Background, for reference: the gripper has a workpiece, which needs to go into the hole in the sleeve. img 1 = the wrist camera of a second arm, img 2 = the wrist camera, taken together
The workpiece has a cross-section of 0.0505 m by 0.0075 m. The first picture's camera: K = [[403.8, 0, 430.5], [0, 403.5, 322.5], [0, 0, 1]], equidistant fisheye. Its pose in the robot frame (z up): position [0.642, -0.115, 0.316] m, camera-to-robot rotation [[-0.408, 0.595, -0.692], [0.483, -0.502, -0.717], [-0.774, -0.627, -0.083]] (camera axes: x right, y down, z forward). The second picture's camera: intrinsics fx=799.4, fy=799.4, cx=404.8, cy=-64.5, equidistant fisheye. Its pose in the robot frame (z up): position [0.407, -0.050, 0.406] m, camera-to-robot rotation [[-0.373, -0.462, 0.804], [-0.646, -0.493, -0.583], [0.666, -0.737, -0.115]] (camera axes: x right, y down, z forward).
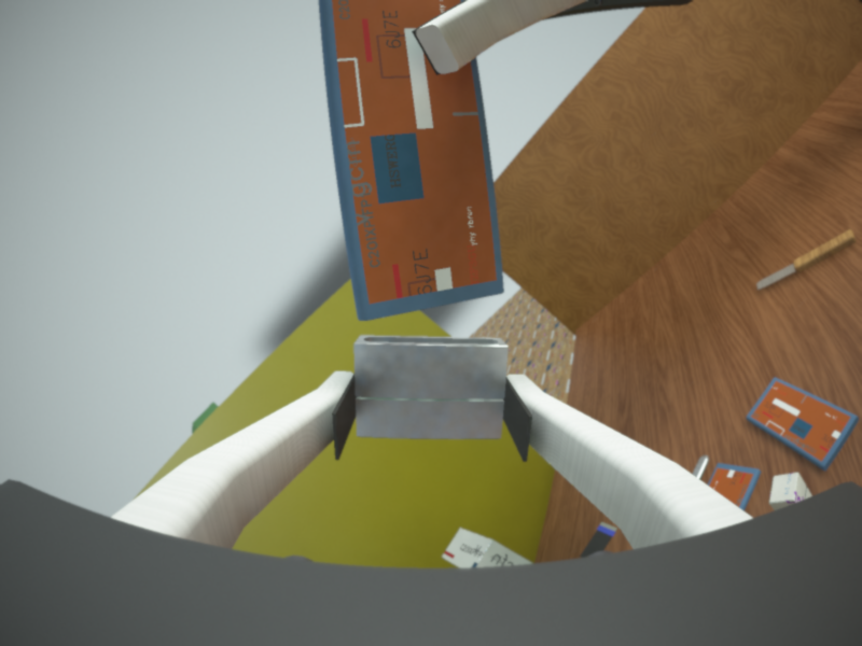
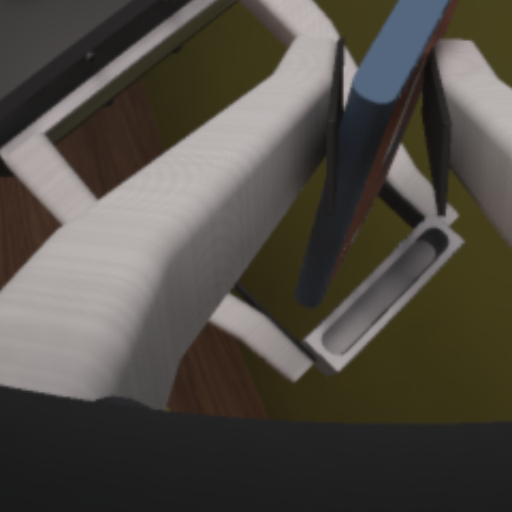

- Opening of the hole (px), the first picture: (431, 340)
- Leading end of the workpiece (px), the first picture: (434, 304)
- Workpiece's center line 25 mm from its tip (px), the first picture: (424, 228)
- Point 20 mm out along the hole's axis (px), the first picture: (432, 288)
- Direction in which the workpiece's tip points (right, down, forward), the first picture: [0.12, 0.95, 0.28]
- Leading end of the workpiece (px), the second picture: (342, 232)
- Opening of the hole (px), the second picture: (387, 290)
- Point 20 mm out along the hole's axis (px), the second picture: (398, 280)
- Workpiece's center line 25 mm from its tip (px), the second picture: (355, 196)
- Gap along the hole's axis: 16.6 mm
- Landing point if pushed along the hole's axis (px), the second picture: (336, 243)
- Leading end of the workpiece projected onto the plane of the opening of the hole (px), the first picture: (432, 353)
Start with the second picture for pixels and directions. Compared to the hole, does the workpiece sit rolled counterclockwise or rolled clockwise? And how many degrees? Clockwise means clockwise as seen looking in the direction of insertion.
17° counterclockwise
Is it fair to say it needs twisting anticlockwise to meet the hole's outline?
No
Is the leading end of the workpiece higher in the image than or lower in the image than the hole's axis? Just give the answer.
Higher
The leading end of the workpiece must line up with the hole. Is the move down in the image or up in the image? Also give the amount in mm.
14.0 mm down
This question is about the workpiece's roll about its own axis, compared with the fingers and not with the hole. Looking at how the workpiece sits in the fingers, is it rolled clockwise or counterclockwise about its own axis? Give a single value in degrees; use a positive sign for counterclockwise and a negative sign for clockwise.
-24
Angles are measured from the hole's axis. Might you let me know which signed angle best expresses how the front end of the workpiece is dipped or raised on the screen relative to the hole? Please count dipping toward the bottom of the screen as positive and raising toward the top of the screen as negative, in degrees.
+10°
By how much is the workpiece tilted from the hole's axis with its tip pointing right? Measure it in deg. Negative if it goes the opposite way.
-1
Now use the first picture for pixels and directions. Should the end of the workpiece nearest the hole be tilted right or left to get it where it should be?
left
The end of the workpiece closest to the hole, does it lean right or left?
It leans right.
